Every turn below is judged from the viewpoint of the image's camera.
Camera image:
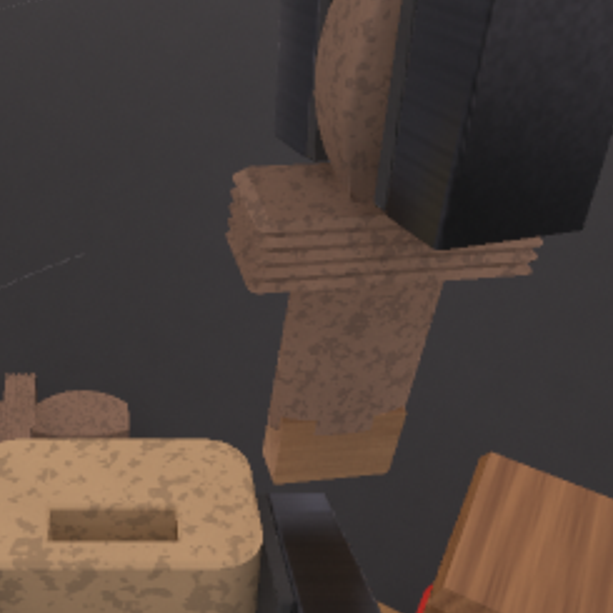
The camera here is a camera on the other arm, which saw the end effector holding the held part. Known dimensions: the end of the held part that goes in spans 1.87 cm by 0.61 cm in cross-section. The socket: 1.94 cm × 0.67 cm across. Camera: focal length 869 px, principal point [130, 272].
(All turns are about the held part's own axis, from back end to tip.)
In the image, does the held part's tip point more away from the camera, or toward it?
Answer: Away

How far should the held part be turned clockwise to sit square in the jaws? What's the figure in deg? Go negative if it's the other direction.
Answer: -8

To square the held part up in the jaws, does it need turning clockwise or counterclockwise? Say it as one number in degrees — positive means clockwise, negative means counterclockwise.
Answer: -8
